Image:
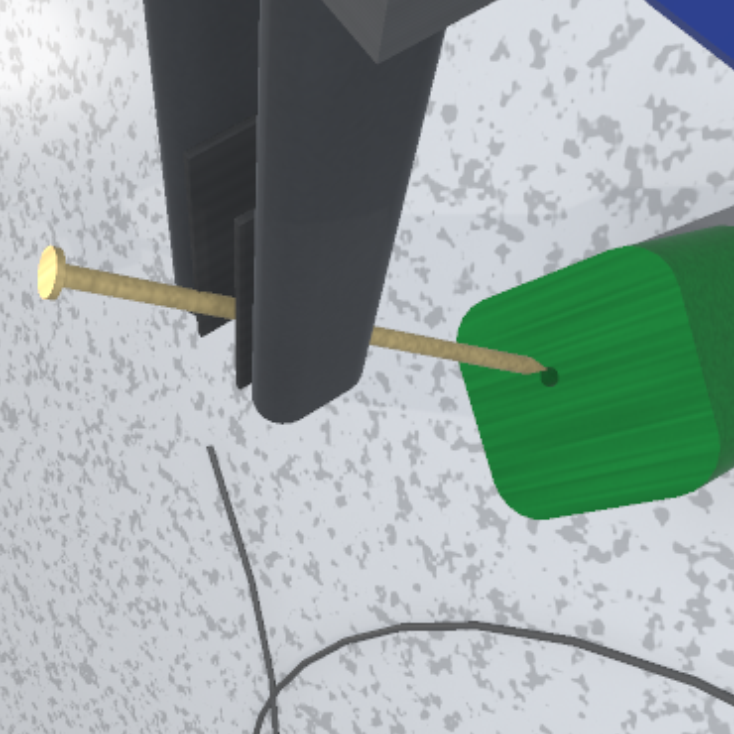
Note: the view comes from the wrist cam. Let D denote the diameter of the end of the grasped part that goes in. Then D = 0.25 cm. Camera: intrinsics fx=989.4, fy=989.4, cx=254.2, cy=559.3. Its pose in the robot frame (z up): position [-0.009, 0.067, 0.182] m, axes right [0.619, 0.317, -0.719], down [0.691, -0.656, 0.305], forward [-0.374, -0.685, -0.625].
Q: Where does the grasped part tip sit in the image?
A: [545, 369]

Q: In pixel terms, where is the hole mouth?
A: [549, 376]

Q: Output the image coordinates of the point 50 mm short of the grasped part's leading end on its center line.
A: [263, 314]

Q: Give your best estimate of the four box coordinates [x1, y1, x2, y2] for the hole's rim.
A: [540, 366, 558, 387]

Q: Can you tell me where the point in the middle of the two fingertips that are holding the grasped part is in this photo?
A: [268, 332]

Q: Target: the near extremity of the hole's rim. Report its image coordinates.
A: [558, 373]

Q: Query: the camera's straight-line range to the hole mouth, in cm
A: 15.5 cm

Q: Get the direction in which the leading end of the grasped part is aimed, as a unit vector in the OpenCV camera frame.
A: [0.84, 0.03, 0.55]

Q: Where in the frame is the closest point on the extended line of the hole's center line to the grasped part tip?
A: [547, 377]

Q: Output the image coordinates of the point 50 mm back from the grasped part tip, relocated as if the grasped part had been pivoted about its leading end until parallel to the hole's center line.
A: [314, 448]

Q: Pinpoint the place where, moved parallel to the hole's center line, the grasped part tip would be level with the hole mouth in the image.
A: [546, 368]

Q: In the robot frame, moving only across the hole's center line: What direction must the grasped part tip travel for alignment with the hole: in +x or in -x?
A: +x

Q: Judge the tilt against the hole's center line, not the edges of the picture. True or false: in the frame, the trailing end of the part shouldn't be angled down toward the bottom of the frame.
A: False

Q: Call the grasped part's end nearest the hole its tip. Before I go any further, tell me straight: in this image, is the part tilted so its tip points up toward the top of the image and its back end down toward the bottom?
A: No

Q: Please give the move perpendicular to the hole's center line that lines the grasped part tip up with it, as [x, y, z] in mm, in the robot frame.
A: [1.1, -0.8, 0.0]

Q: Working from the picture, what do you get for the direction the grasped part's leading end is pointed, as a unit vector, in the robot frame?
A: [0.33, -0.13, -0.93]

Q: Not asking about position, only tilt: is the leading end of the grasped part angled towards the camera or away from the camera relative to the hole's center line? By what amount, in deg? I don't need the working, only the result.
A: Towards, 5 deg

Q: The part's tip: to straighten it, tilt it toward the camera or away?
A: Away, by 5°.

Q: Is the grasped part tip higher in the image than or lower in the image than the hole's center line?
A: Higher

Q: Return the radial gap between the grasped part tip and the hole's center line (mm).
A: 1 mm
